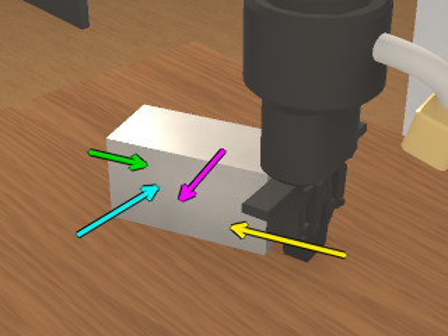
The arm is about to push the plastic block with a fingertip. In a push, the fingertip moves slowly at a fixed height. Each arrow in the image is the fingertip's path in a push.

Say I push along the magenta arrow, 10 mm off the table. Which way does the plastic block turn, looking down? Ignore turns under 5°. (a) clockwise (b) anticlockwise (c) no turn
b
